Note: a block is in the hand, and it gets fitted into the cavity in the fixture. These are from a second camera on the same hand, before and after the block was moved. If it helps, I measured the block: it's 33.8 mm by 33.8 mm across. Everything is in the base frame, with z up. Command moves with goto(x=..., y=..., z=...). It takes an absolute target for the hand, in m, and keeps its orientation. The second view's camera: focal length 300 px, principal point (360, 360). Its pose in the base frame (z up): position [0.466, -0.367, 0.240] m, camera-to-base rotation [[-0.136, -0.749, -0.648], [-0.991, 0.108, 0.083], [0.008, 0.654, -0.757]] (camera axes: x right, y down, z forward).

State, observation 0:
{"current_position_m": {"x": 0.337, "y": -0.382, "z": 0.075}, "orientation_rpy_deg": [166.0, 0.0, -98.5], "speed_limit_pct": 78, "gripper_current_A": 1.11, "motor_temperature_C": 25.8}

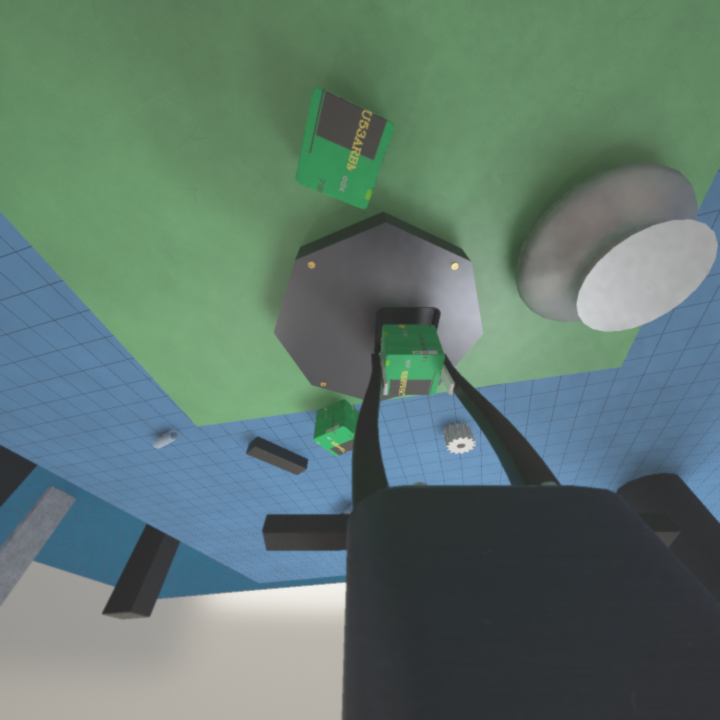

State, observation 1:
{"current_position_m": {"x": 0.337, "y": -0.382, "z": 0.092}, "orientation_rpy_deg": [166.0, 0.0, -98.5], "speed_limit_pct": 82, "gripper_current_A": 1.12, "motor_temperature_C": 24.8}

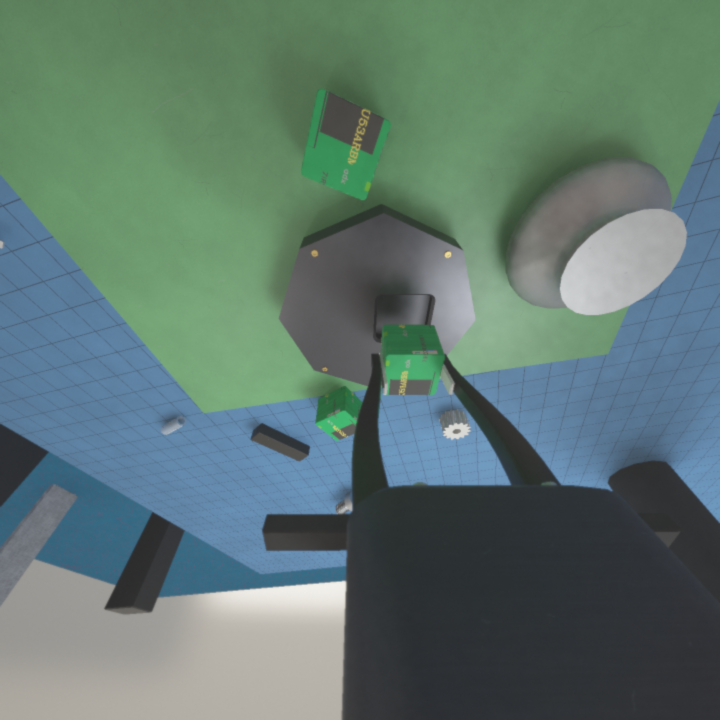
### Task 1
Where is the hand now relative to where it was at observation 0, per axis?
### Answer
{"x": 0.000, "y": 0.000, "z": 0.017}
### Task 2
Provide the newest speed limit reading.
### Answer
82%
